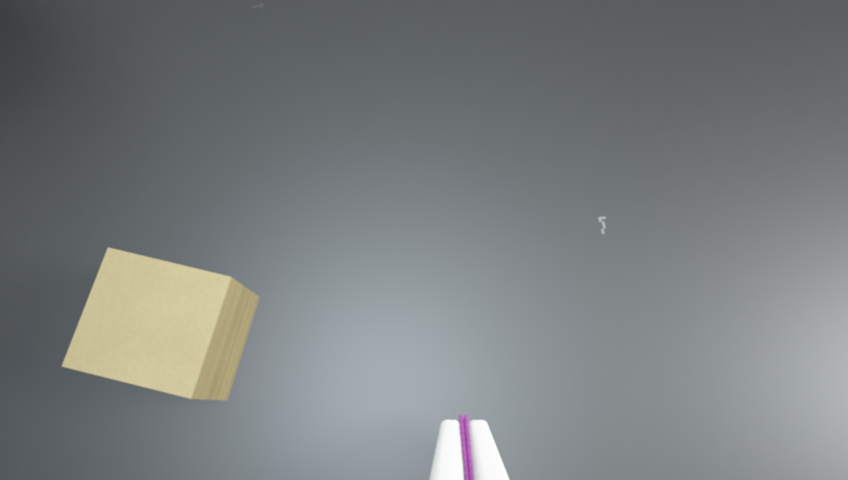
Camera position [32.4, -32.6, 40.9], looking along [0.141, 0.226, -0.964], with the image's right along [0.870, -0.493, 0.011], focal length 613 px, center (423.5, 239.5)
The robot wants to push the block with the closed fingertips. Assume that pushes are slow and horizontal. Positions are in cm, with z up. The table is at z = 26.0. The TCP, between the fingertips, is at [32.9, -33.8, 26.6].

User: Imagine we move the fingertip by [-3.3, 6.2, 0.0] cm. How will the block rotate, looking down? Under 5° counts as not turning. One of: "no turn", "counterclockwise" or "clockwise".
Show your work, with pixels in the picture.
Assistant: The push goes from [461, 444] to [206, 278].
In the picture, it goes mostly left.
The center of mass is at [170, 328]. Projected to the push's height, it's at [180, 331].
The push's line passes above the center of mass.
Pushing left, above the center of mass, turns it counterclockwise.
Answer: counterclockwise

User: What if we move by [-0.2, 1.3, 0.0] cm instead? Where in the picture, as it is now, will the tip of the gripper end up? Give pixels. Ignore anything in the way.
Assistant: [427, 396]

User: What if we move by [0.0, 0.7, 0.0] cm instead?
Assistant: [445, 414]
